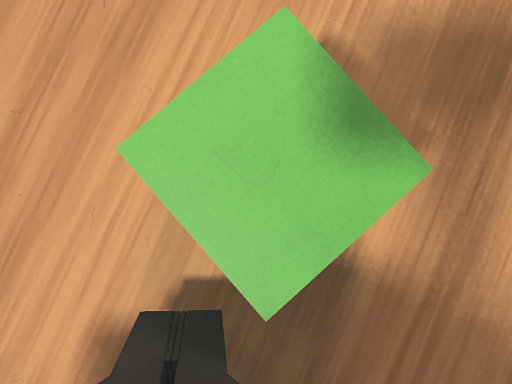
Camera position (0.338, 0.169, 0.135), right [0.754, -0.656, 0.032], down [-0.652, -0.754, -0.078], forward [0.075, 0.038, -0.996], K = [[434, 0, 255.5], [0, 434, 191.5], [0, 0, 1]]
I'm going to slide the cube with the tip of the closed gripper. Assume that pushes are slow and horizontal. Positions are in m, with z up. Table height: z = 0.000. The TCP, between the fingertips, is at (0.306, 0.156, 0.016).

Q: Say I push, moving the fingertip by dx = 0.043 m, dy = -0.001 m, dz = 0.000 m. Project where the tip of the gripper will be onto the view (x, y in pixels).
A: (303, 240)

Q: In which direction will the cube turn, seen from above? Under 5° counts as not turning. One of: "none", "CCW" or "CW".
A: CCW
